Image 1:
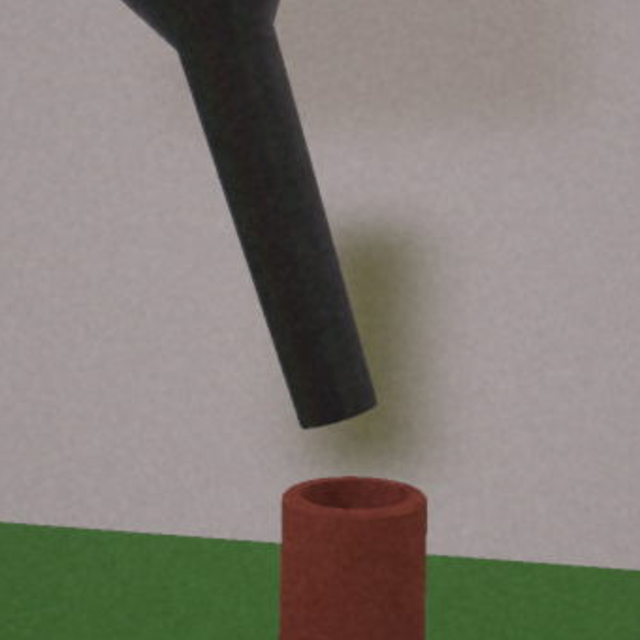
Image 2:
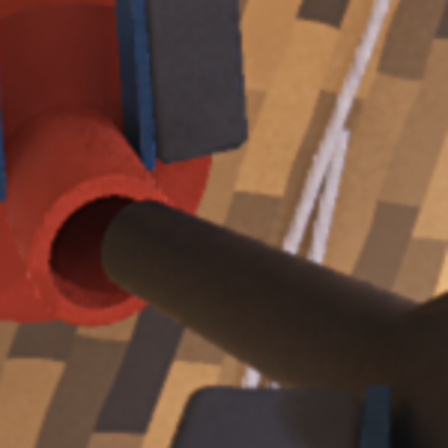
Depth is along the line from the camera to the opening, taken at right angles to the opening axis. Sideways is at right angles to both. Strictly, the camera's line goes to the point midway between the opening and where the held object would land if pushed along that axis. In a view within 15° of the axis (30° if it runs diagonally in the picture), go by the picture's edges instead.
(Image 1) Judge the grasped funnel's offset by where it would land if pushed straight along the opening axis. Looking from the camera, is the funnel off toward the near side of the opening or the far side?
Near side

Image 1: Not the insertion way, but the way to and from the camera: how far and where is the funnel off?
4.1 mm too close to the camera

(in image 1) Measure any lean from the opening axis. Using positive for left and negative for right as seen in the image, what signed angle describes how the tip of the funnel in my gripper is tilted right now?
-18°

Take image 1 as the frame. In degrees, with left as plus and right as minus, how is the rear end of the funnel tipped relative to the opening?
+18°

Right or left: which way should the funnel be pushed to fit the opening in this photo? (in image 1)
It should be pushed to the right.
